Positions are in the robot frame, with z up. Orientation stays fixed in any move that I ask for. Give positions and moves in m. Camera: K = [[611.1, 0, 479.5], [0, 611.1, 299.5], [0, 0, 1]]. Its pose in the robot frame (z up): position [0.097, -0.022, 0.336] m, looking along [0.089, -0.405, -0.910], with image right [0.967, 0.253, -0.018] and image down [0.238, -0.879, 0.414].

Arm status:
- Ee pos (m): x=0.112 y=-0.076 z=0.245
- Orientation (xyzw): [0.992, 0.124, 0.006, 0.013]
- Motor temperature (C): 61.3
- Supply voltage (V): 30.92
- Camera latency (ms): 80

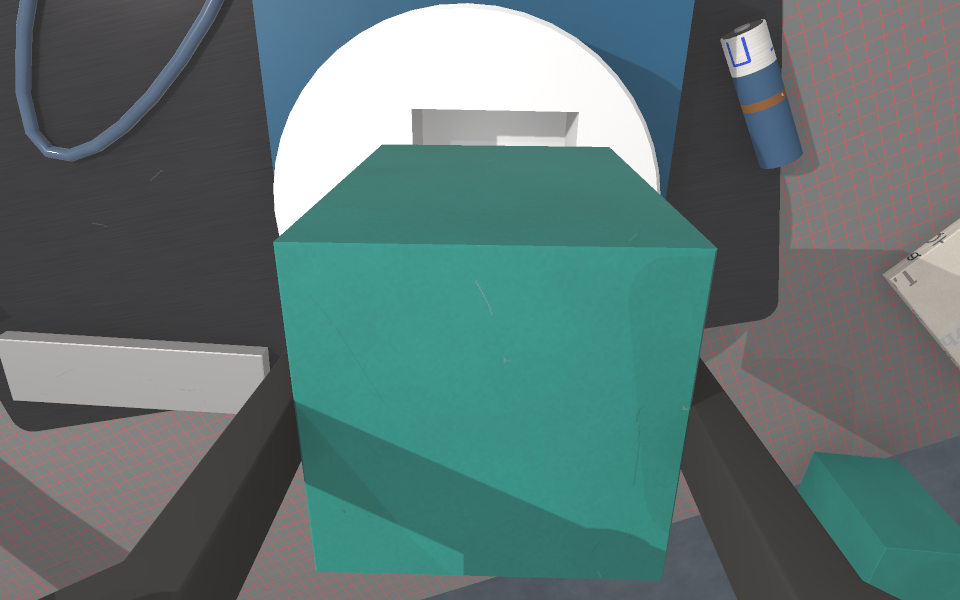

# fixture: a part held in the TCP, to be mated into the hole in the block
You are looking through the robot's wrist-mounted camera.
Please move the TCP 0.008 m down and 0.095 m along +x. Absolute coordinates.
x=0.207 y=-0.076 z=0.237

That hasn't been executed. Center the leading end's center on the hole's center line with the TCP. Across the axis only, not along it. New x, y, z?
x=0.113 y=-0.079 z=0.245

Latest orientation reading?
[0.992, 0.124, 0.006, 0.013]
